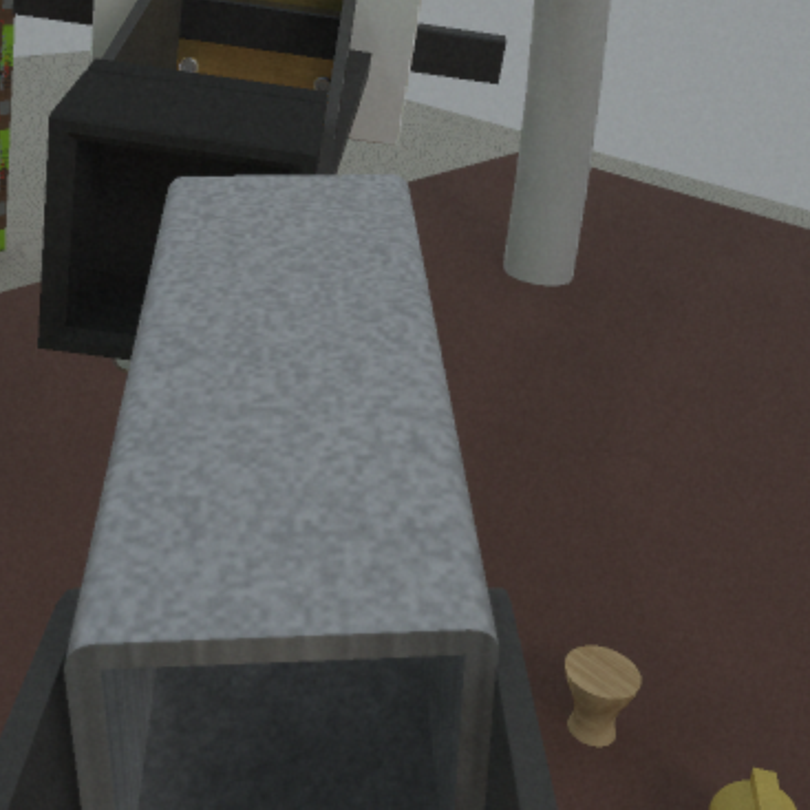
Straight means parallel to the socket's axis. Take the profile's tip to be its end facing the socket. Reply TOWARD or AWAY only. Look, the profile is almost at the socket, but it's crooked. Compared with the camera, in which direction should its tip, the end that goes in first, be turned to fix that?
AWAY
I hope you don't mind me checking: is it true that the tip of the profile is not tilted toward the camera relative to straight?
No
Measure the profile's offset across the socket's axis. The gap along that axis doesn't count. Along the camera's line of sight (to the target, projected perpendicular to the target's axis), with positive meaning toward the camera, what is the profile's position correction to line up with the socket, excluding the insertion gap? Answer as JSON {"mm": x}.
{"mm": -12.3}
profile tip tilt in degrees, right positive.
-5
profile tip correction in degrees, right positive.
5
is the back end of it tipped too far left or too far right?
right
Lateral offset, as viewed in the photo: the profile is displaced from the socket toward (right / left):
Right
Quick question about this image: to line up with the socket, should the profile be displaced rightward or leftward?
It should be displaced leftward.
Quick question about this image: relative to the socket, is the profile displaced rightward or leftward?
It's displaced rightward.
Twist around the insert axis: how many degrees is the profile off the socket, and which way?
7°, counterclockwise
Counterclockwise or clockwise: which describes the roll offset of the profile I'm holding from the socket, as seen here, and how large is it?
Counterclockwise, 7°.
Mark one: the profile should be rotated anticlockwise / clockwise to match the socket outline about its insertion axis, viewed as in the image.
clockwise
